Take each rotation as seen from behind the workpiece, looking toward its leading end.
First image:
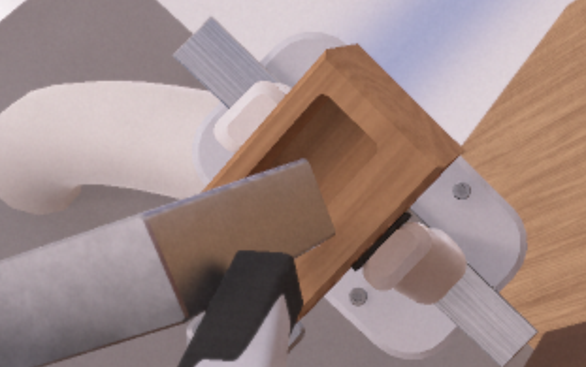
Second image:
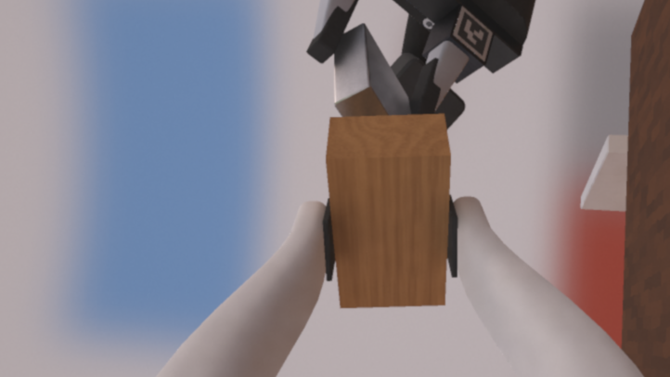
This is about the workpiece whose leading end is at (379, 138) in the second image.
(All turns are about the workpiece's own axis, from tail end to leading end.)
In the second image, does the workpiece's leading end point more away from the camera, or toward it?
toward
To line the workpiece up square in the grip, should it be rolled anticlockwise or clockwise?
clockwise
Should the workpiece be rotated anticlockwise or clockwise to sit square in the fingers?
clockwise
